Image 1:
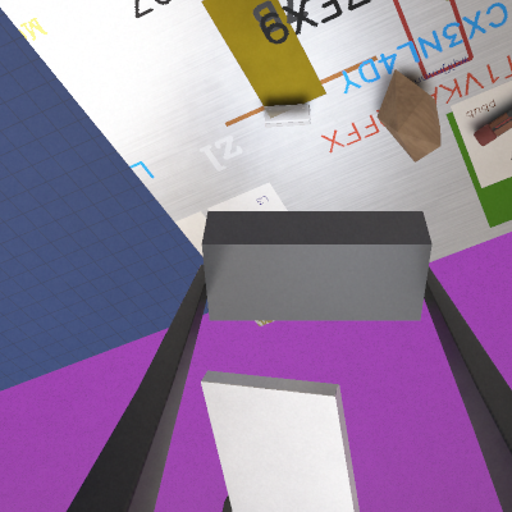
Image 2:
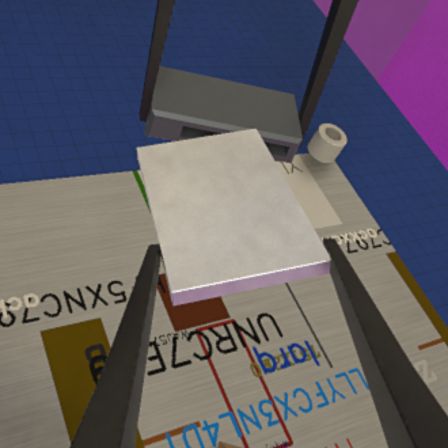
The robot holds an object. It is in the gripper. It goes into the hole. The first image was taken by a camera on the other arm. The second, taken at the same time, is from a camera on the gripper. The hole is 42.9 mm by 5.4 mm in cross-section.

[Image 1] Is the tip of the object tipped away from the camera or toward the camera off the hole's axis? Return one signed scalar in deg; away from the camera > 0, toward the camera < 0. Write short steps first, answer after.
Tip at (268, 382)
50 mm back along its center line: (293, 509)
If it were straight, that would be at (271, 477)
The difference has a component of 34.7 px toward the camera
At about 3.12 px/mm, that's 34.7 / 3.12 = 11.1 mm
Its tail end leans asin(11.1 / 50) = 13° that way, so its tip points away from the camera
Answer: 13
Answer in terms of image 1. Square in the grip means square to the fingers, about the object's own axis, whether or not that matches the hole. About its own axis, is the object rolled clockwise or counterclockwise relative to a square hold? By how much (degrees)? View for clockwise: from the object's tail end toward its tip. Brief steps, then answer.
Across its tip, its midline runs from (204, 375) to (337, 389)
Square in the fingers, that would run from (203, 376) to (337, 388)
So it's rolled about 1° counterclockwise
Answer: Counterclockwise, 1°
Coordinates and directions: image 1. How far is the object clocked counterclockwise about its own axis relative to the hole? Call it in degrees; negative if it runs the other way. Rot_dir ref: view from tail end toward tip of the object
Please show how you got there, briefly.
Across its tip, its midline runs from (204, 375) to (337, 389)
Matched to the hole, that would run from (197, 390) to (339, 374)
So it's rolled about 17° counterclockwise
Answer: 17
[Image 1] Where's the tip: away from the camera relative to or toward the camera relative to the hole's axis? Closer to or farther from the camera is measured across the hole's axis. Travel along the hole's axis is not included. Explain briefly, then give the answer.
Image 1: tip at (268, 382), hole at (329, 306)
Image 2: tip at (197, 143), hole at (235, 141)
Let g be the gap along the axis, d the offset away from image 1's camera, and s the offset to the right in image 1
s ≈ -17.9 mm
In image 1 it looks 22.5 mm out along the axis: 0.68 g - 0.74 d - 0.05 s = 22.5
In image 2 it looks -0.2 mm out along the axis: 0.66 g + 0.71 d + 0.24 s = -0.2
Solving: g = 18.9 mm, d = -11.8 mm
Answer: Toward
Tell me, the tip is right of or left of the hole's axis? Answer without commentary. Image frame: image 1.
Left
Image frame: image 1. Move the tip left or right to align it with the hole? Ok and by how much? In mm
Right, 17.9 mm
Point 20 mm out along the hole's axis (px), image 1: (327, 351)
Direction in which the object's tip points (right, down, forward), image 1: [-0.15, -0.94, -0.31]
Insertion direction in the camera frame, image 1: [0.00, -0.85, -0.52]
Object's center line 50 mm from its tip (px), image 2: (233, 232)
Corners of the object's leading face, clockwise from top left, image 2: (136, 147), (255, 128), (256, 139), (137, 159)
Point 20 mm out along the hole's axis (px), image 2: (237, 178)
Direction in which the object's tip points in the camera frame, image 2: [-0.23, -0.46, 0.86]
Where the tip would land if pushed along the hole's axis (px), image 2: (197, 109)
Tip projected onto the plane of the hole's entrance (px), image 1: (266, 338)
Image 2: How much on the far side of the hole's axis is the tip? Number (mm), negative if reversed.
-16.4
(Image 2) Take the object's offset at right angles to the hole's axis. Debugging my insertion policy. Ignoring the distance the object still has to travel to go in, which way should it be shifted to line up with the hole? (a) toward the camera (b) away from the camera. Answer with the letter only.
b
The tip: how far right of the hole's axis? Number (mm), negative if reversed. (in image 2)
-13.8
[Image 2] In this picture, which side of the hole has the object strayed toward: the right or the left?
It has strayed toward the left.
